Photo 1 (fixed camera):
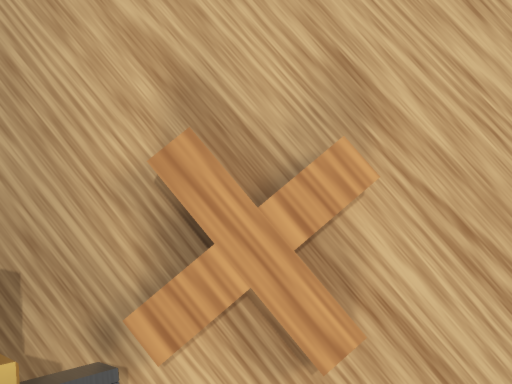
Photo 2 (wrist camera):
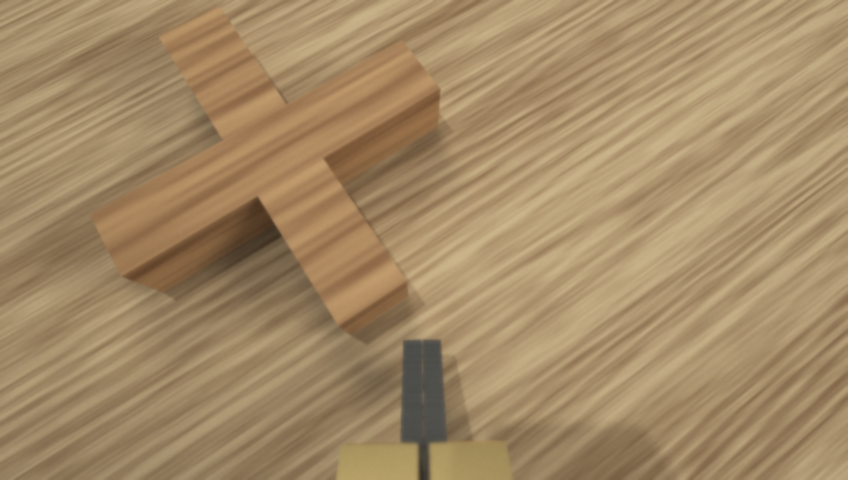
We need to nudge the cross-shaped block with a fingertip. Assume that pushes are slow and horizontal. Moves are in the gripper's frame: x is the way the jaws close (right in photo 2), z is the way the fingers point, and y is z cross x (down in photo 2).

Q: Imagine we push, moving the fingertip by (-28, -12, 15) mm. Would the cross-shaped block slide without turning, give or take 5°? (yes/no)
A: no

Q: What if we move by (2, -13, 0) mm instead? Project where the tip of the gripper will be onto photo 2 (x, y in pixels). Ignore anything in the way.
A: (430, 328)
